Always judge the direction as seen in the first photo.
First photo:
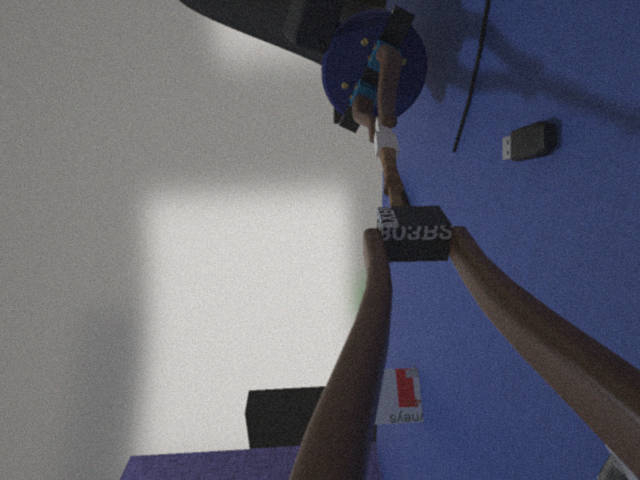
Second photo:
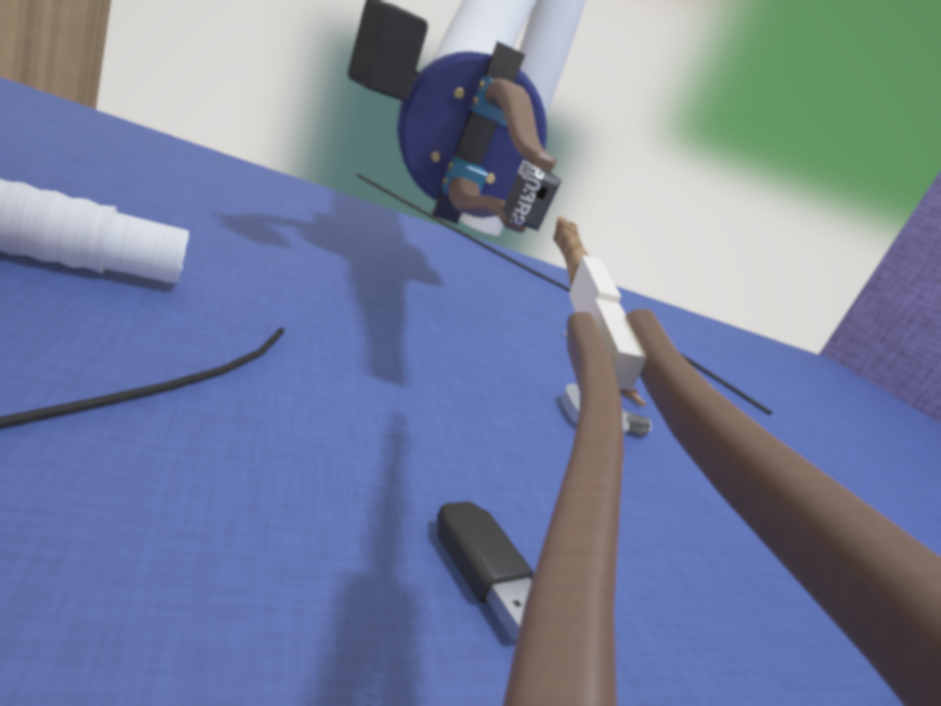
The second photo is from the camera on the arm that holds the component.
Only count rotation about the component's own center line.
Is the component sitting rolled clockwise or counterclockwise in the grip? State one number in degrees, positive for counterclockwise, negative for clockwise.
17
